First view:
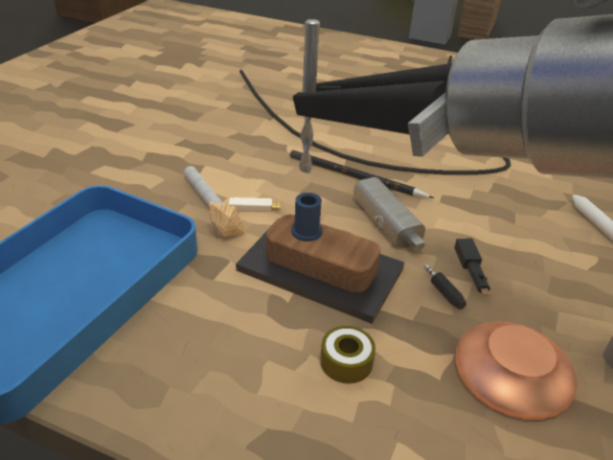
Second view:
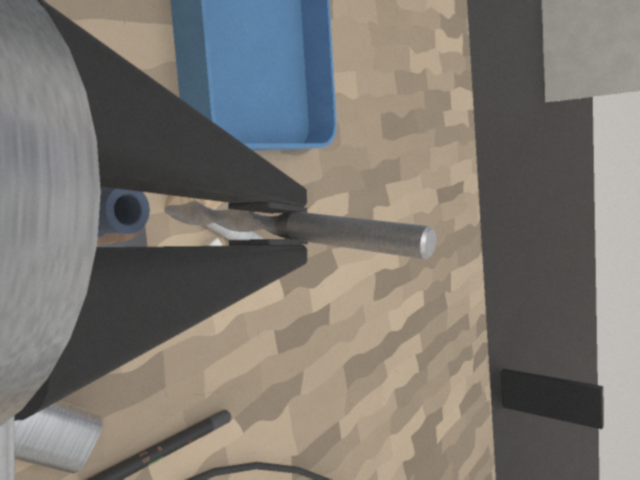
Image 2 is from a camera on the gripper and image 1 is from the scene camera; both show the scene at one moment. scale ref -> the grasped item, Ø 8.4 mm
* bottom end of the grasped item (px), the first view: x=305, y=171
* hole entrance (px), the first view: x=308, y=199
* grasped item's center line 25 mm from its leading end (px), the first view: x=306, y=135
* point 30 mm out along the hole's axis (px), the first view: x=310, y=161
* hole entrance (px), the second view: x=128, y=209
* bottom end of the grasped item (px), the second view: x=173, y=210
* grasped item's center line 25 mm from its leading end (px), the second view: x=225, y=216
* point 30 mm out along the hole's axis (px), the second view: x=180, y=209
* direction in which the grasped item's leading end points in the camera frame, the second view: [-0.82, -0.12, 0.56]
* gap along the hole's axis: 21.1 mm
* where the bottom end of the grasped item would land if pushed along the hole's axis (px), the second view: x=138, y=210
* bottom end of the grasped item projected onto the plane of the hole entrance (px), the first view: x=303, y=197

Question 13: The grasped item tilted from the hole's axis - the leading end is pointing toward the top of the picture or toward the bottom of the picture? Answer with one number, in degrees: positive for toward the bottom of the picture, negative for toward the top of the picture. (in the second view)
-5

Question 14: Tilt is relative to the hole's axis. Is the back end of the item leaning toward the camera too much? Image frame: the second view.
No

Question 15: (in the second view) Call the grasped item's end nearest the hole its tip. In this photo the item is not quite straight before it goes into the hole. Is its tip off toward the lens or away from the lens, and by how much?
Toward the lens, 3°

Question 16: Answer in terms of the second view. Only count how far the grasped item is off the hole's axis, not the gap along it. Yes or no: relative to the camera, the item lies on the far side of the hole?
Yes

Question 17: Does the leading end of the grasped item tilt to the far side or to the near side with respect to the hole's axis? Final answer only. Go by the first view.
near side
